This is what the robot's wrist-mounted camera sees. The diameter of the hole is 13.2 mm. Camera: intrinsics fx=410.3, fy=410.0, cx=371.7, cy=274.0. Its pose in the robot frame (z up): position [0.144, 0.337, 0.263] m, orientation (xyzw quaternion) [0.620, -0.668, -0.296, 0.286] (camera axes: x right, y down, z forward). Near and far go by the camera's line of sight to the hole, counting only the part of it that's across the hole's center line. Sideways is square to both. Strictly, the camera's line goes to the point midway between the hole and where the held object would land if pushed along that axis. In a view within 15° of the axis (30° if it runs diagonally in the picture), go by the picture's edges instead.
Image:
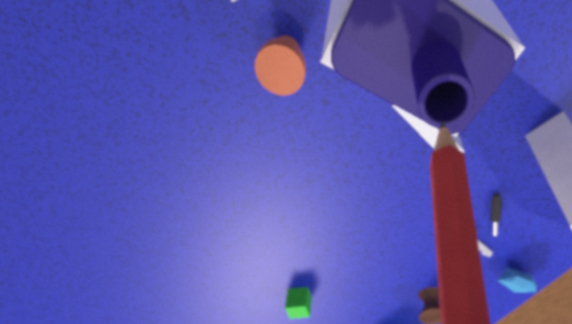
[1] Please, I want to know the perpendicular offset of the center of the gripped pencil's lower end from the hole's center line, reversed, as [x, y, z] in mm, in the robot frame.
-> [3.0, -1.9, 0.0]
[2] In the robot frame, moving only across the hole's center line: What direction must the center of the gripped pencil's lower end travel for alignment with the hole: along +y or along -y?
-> -y
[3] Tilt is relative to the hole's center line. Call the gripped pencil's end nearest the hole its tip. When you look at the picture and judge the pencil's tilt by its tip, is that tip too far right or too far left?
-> The tip is too far right.
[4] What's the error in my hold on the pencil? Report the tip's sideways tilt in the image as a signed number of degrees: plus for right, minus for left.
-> 4°
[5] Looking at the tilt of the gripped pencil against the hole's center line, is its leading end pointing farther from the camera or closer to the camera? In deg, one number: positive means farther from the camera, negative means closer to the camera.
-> -3
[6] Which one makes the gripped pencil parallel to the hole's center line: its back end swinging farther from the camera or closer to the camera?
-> closer
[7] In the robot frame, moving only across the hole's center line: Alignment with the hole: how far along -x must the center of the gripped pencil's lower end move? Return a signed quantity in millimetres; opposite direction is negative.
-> -3
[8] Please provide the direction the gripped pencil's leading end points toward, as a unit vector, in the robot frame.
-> [0.07, -0.06, -1.00]
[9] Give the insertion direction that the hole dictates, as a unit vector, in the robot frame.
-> [0.00, 0.00, -1.00]
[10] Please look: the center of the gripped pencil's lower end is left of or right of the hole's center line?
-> left
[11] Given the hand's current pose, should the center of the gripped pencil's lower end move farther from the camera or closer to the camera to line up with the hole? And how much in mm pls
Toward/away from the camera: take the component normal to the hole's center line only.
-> 2 mm closer
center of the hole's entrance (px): (446, 103)
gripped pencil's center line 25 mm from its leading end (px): (448, 176)
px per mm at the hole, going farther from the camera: 3.0
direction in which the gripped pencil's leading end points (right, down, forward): [0.04, -0.80, 0.60]
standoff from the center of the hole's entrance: 7 mm
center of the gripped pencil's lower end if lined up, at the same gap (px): (449, 113)
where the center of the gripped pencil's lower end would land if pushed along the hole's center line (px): (439, 112)
